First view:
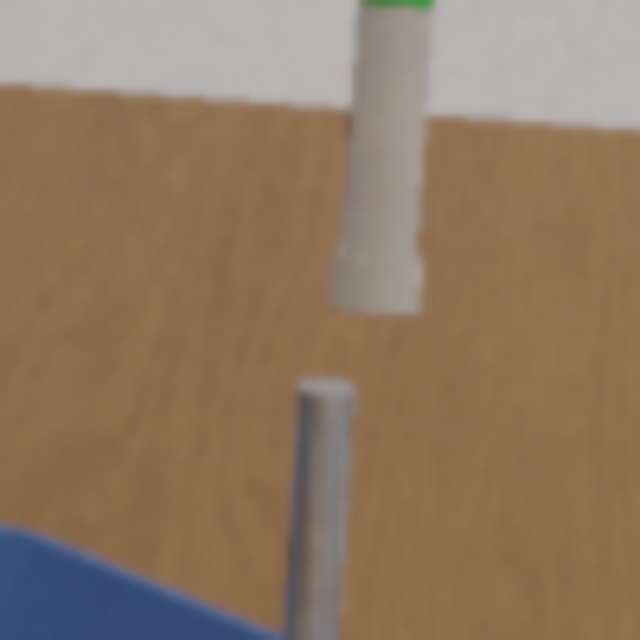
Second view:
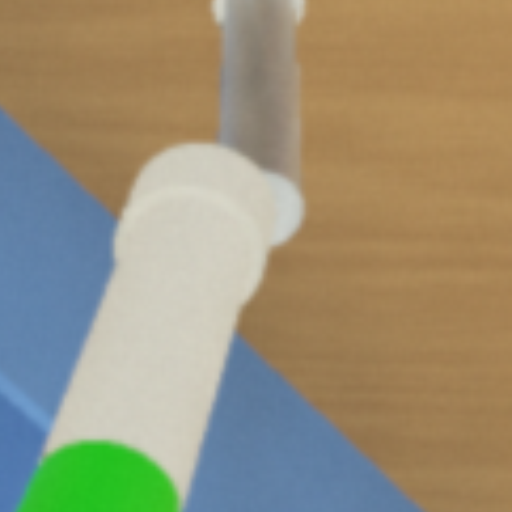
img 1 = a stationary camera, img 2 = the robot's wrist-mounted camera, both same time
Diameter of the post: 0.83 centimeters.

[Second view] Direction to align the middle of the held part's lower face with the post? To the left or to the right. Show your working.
Leading end at (203, 209), post at (259, 210)
Gap along the axis ≈ 10.5 mm
Pushed straight on, it lands at (205, 154)
Its miss has a component of 54.5 px to the left
Scale that way ≈ 10.54 px/mm
Offset = 54.5 / 10.54 = 5.2 mm
Answer: Right
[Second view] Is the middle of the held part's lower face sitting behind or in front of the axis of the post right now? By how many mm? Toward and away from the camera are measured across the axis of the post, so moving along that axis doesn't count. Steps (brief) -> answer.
The second view: leading end at (203, 209), post at (259, 210)
The first view: leading end at (373, 310), post at (327, 386)
Let g be the gap along the axis, d the offset away from the second view's camera, and s the offset to the right in the second view
s ≈ -5.2 mm
In the second view it looks -0.2 mm out along the axis: 0.48 g + 0.88 d + 0.03 s = -0.2
In the first view it looks 11.5 mm out along the axis: 0.97 g - 0.26 s = 11.5
Solving: g = 10.5 mm, d = -5.8 mm
Answer: In front, 5.8 mm
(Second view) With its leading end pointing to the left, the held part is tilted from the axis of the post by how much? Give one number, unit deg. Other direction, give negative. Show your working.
Leading end at (203, 209)
30 mm back along its center line: (141, 393)
If it were straight, that would be at (195, 398)
The difference has a component of 53.9 px to the left
At about 12.77 px/mm, that's 53.9 / 12.77 = 4.2 mm
Its tail end leans asin(4.2 / 30) = 8° that way, so its leading end points to the right
Answer: -8
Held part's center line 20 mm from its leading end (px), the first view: (383, 173)
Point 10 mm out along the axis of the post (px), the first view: (331, 319)
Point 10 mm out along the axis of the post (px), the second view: (259, 264)
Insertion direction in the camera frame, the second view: [0.10, -0.65, 0.75]
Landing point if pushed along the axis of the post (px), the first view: (368, 380)
